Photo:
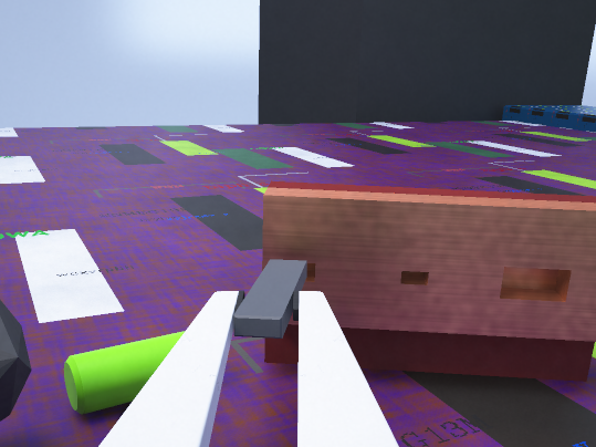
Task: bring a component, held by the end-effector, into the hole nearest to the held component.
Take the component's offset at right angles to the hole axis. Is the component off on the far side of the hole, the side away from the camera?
No
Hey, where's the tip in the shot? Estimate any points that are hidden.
(288, 267)
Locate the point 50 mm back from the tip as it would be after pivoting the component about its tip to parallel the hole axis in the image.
(276, 318)
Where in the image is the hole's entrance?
(296, 271)
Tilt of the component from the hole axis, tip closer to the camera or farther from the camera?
Farther
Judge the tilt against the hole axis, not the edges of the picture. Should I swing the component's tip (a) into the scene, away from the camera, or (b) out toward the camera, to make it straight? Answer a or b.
b
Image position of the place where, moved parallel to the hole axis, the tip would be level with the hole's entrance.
(291, 258)
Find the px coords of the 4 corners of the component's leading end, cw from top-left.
(272, 260), (305, 261), (305, 275), (272, 273)
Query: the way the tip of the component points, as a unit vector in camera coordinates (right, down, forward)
[0.12, -0.28, 0.95]
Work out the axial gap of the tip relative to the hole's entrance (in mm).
12.5 mm
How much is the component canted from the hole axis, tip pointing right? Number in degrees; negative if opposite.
+4
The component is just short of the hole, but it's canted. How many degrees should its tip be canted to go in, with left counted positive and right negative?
+4°
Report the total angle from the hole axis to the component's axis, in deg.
4 degrees
